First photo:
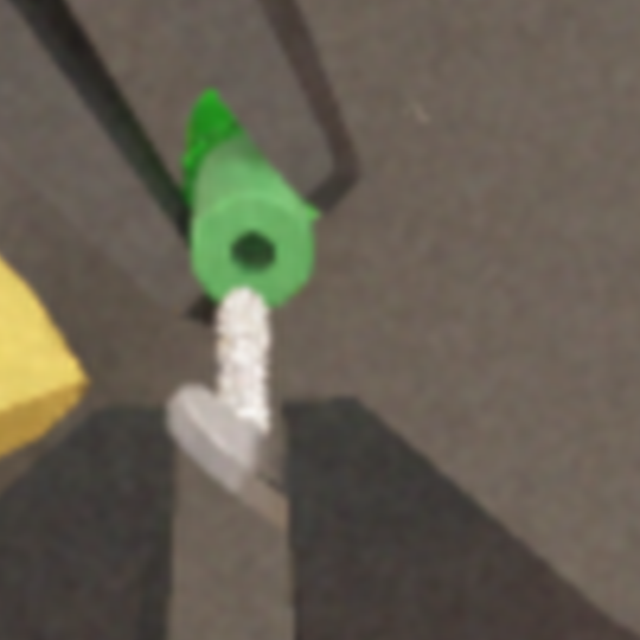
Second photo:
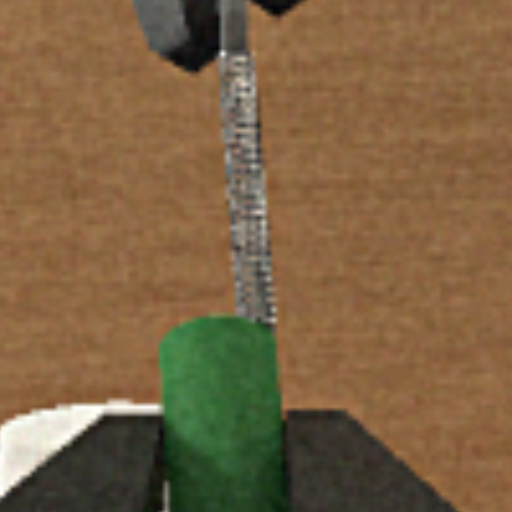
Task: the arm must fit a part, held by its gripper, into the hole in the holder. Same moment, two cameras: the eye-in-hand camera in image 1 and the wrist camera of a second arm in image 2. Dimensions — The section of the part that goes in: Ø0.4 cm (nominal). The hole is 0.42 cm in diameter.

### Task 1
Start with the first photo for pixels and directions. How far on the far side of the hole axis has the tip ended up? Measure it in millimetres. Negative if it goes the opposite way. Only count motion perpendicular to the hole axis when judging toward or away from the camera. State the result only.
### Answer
4.7
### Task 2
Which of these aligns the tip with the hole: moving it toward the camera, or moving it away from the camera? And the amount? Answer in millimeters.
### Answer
Toward, 4.7 mm
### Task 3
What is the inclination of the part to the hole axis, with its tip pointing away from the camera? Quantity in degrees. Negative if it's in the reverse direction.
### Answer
0
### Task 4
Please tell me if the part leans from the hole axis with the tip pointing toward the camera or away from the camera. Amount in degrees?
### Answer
0°
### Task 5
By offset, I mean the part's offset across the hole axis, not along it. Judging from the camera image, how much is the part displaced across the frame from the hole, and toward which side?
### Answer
1.0 mm toward the left
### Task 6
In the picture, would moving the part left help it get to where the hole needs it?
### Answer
No
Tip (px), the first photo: (242, 310)
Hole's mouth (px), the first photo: (252, 253)
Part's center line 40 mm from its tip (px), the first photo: (244, 467)
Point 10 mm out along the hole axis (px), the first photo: (253, 284)
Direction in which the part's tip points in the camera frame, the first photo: [-0.04, -0.35, 0.94]
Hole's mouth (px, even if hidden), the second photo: (217, 342)
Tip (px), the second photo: (257, 332)
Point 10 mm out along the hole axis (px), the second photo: (211, 253)
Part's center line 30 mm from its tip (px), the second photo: (237, 82)
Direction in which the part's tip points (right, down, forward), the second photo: [0.08, 0.90, -0.42]
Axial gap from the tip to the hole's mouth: 2.3 mm
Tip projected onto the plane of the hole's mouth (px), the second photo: (259, 353)
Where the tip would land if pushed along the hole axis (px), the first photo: (242, 303)
